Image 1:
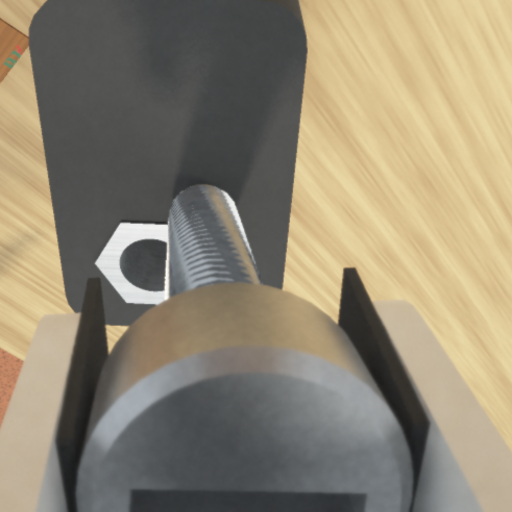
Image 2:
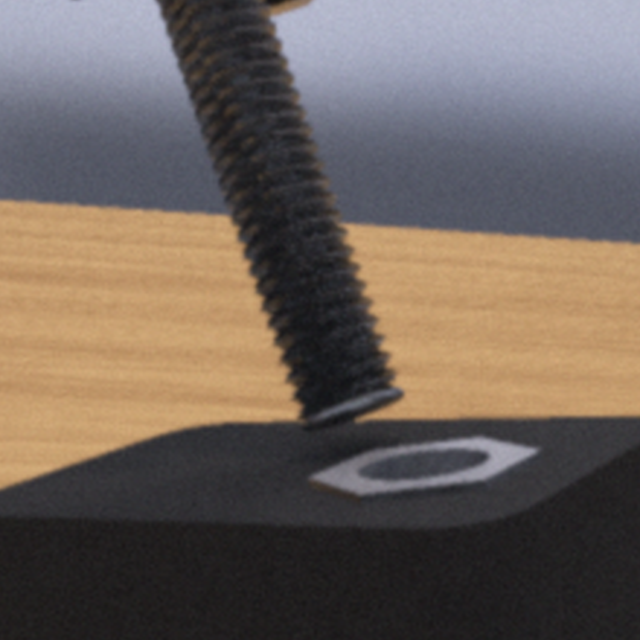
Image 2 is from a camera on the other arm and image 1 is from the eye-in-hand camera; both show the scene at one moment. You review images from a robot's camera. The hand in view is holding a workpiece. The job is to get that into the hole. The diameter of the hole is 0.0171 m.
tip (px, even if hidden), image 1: [202, 215]
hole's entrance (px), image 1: [152, 265]
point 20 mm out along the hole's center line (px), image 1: [141, 319]
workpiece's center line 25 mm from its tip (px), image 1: [207, 250]
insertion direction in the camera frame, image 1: [0.07, -0.57, 0.82]
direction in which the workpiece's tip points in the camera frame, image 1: [-0.04, -0.29, 0.96]
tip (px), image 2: [354, 414]
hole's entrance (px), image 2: [423, 464]
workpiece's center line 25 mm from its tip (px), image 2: [297, 249]
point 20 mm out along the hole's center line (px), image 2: [403, 308]
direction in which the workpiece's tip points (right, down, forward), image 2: [0.33, 0.93, -0.15]
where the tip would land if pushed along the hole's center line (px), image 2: [358, 441]
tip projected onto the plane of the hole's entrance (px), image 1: [203, 206]

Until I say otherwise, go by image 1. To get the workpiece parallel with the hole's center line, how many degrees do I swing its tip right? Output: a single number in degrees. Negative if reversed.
3.0

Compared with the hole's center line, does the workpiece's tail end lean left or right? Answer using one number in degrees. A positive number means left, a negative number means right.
-3.0

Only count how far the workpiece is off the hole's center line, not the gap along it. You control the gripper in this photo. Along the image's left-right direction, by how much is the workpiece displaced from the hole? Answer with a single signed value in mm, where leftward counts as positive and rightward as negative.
-9.9 mm

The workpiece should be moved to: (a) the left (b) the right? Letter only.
a

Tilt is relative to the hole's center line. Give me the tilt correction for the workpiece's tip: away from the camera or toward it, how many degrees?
Toward the camera, 18.7°

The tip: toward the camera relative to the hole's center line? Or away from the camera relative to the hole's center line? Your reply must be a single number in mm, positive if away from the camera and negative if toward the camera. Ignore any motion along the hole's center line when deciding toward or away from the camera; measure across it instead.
-20.1
